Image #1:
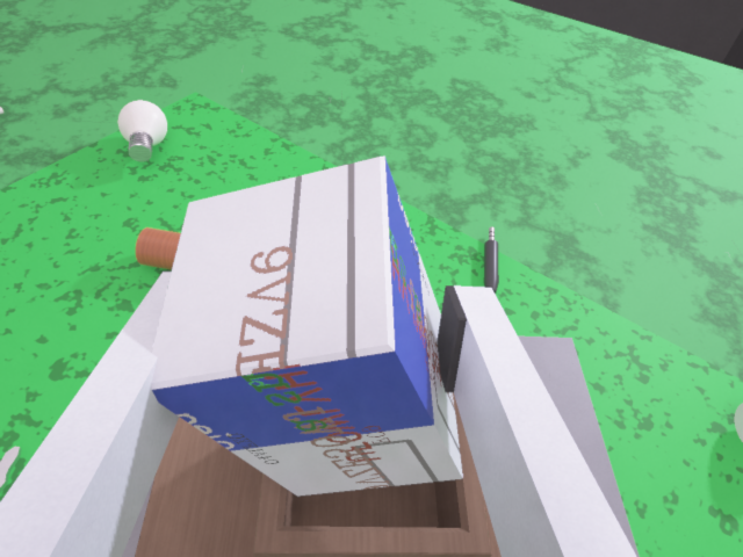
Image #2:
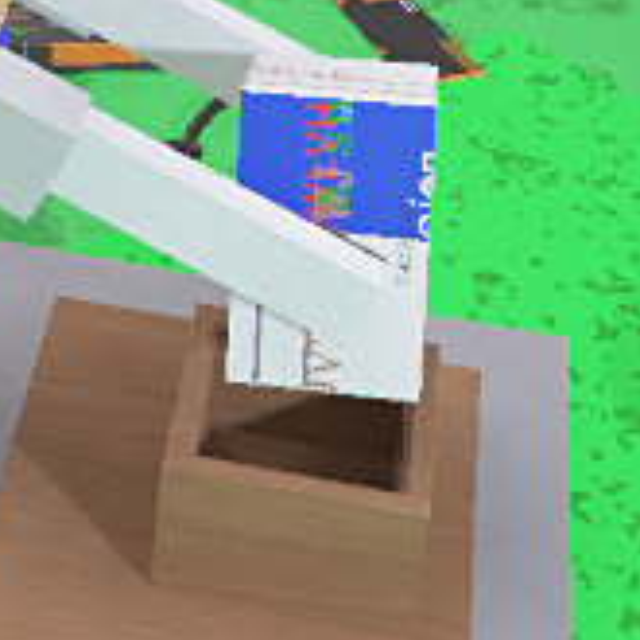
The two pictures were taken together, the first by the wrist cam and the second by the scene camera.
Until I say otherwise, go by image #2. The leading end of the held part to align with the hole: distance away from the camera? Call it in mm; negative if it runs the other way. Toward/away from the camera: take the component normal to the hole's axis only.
0.0
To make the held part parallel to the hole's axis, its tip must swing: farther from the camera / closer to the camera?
Farther
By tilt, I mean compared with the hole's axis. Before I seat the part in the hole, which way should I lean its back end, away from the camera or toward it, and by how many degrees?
Toward the camera, by 21 degrees.
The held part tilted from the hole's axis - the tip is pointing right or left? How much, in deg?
Right, 4°
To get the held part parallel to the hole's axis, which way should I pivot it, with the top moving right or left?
Right
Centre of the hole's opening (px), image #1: (372, 439)
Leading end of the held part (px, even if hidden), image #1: (376, 407)
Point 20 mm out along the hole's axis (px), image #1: (377, 412)
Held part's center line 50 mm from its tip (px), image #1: (322, 331)
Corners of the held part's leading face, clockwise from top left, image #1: (309, 352), (443, 330), (459, 476), (301, 493)
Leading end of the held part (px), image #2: (326, 362)
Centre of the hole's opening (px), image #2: (306, 402)
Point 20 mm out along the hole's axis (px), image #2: (314, 345)
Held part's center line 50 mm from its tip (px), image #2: (336, 184)
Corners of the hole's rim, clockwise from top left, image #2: (220, 323), (411, 356), (400, 488), (195, 450)
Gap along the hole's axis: 15.1 mm
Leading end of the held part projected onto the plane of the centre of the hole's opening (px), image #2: (321, 404)
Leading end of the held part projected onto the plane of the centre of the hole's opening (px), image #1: (372, 428)
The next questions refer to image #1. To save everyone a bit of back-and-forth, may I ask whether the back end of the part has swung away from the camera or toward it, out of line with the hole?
Toward
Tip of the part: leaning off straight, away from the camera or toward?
Away
